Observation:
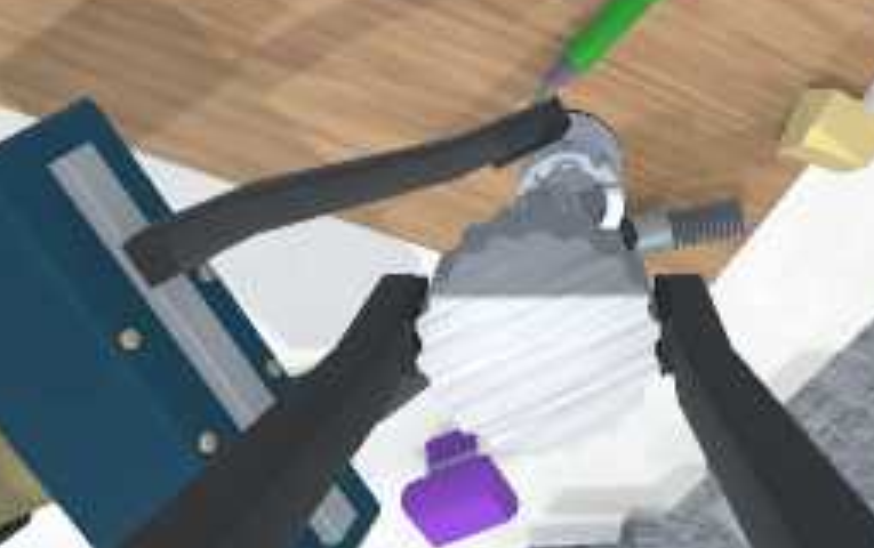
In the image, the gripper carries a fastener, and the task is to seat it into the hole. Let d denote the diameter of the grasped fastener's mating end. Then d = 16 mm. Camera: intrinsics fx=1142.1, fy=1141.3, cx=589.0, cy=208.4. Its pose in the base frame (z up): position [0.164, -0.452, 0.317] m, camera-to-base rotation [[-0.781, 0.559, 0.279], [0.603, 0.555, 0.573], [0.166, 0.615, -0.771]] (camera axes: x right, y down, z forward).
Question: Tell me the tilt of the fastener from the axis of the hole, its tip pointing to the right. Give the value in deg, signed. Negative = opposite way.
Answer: 0
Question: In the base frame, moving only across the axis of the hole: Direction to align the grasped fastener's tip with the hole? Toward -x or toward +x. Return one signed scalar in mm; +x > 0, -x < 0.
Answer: -2.9
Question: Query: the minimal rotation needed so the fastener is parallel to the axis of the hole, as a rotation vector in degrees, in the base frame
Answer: [0, 1, 0]
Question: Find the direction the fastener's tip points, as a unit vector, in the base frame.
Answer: [0.10, 0.37, -0.92]
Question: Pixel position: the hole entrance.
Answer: (569, 204)
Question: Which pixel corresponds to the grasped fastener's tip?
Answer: (548, 217)
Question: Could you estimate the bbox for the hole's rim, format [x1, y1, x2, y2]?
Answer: [532, 168, 607, 240]
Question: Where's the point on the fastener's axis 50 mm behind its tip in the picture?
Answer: (541, 309)
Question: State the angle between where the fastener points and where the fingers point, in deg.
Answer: 1°
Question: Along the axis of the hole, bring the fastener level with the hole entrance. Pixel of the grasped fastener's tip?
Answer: (550, 201)
